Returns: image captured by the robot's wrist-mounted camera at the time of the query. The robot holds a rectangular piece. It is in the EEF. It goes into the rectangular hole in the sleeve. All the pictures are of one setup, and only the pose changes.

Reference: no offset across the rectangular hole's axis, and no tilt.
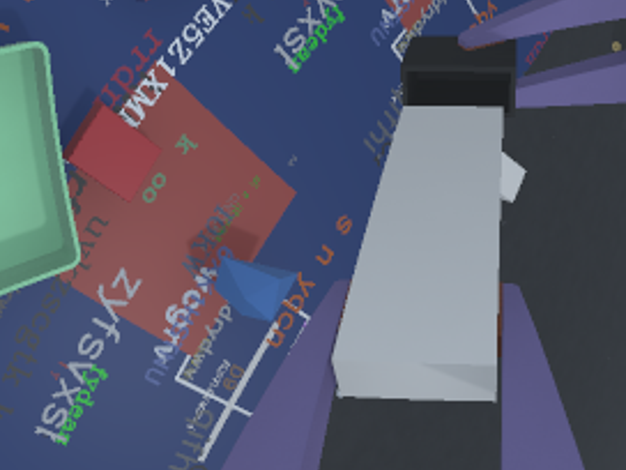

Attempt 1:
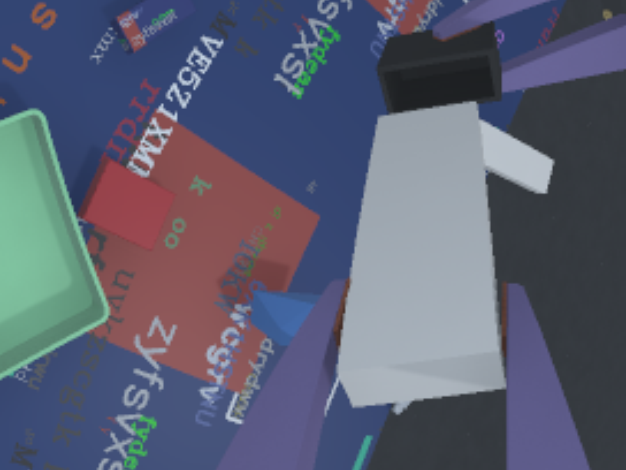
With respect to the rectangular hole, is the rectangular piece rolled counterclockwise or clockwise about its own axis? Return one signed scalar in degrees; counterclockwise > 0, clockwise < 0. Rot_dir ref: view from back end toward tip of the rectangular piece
-1.7
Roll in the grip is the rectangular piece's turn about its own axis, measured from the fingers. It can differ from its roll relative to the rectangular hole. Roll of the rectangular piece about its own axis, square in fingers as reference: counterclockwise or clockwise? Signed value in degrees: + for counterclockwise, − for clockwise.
8.3
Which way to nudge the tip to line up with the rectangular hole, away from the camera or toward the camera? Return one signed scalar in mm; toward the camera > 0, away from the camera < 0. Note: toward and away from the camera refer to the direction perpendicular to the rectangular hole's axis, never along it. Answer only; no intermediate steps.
6.3

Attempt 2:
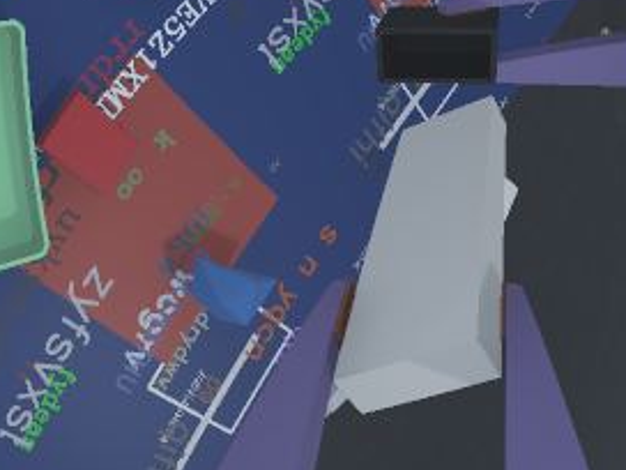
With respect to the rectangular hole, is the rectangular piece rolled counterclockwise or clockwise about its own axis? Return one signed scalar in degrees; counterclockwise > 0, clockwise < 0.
24.2
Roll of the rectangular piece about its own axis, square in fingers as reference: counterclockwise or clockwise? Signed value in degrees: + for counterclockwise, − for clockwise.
24.2
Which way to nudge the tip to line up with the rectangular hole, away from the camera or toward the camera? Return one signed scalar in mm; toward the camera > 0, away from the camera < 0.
17.3

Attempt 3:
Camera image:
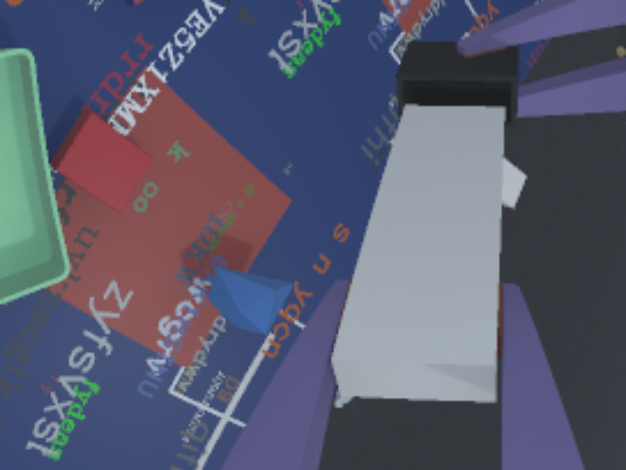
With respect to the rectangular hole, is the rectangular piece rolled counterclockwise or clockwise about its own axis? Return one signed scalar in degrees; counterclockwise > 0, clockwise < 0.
0.0
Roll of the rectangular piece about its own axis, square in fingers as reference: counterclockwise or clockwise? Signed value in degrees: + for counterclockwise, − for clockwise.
0.0
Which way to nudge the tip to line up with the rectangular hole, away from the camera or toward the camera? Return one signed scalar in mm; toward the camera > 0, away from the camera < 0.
1.9

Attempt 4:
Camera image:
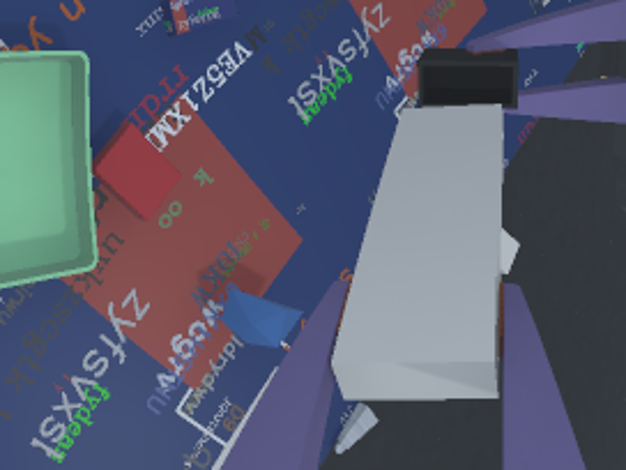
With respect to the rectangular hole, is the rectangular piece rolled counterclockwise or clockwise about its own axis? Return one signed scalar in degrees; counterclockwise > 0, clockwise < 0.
4.1
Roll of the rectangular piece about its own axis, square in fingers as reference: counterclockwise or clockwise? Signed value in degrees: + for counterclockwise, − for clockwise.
4.1
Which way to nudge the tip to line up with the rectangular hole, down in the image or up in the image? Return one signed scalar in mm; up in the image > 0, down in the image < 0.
-0.2
